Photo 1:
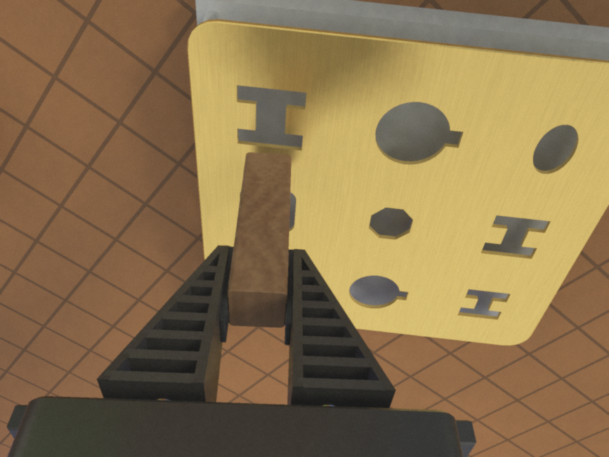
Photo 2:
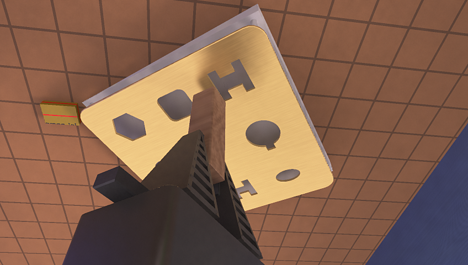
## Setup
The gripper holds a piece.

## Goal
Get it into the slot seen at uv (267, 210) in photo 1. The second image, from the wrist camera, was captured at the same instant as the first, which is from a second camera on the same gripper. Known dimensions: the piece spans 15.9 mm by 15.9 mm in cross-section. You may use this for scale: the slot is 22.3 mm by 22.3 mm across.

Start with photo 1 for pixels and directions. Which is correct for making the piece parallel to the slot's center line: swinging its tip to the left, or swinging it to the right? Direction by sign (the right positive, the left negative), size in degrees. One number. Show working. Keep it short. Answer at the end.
Tip at [268, 171]
50 mm back along its center line: [259, 277]
If it were straight, that would be at [244, 275]
The difference has a component of 15.1 px to the right
At about 3.47 px/mm, that's 15.1 / 3.47 = 4.4 mm
Its tail end leans asin(4.4 / 50) = 5° that way, so its tip points to the left
Answer: +5
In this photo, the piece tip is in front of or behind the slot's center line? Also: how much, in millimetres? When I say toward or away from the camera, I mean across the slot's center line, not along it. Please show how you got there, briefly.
Photo 1: tip at [268, 171], slot at [267, 210]
Photo 2: tip at [209, 99], slot at [177, 106]
Let g be the gap along the axis, d the offset away from photo 1's camera, and s the offset to the right in photo 1
s ≈ -2.9 mm
In photo 1 it looks -13.6 mm out along the axis: 0.67 g + 0.74 d + 0.01 s = -13.6
In photo 2 it looks 18.4 mm across the axis (right is positive): -0.77 d + 0.63 s = 18.4
Solving: g = 8.8 mm, d = -26.3 mm
Answer: 26.3 mm in front
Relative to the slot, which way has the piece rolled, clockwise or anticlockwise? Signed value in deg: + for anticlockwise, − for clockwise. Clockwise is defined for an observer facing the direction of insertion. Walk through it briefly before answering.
Across its tip, its midline runs from [245, 169] to [290, 172]
Matched to the slot, that would run from [245, 169] to [290, 172]
So it's rolled about 0°
Answer: 0
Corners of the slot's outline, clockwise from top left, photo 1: [239, 185], [297, 191], [293, 233], [240, 227]
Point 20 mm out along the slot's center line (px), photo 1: [260, 245]
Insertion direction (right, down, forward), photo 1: [0.09, -0.68, 0.73]
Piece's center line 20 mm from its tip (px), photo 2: [208, 120]
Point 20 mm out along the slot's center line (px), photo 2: [171, 123]
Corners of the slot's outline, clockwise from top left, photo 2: [154, 100], [181, 87], [199, 111], [173, 123]
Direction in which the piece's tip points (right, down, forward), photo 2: [0.00, -0.69, 0.72]
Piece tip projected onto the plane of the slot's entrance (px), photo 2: [210, 92]
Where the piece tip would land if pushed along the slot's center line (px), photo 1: [271, 156]
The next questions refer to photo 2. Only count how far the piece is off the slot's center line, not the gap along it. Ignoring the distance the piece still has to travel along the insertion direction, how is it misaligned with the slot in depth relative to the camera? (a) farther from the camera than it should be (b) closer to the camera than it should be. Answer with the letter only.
b
